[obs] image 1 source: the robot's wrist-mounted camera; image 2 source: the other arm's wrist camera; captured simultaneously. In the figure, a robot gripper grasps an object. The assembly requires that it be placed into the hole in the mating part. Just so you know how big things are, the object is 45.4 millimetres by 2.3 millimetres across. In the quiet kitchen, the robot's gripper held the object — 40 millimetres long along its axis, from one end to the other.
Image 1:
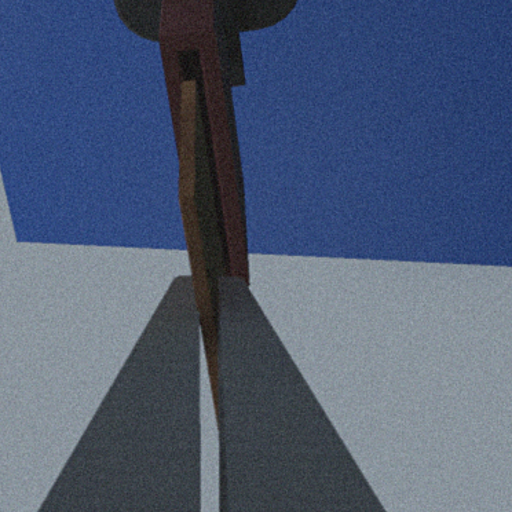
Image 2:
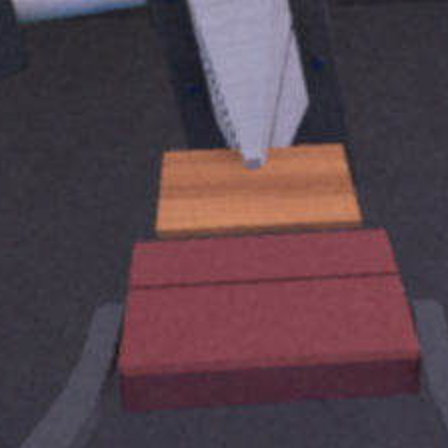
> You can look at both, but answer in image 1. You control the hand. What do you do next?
It's lined up and straight, so guide it straight in.
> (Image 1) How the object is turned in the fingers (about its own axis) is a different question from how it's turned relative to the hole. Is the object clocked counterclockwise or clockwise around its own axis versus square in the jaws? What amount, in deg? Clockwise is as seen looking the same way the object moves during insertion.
Counterclockwise, 10°
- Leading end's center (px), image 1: [207, 200]
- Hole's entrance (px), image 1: [207, 170]
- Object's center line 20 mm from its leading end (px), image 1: [207, 259]
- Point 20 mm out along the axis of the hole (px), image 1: [207, 224]
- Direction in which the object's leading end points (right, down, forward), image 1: [0.00, -0.54, 0.84]
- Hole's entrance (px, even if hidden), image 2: [261, 256]
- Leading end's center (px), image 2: [259, 229]
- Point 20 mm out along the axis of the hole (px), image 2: [258, 210]
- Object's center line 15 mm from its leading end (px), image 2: [257, 197]
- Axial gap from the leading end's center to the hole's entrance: 0.0116 m
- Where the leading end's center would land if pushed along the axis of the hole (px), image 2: [261, 256]
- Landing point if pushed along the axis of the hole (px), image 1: [207, 170]
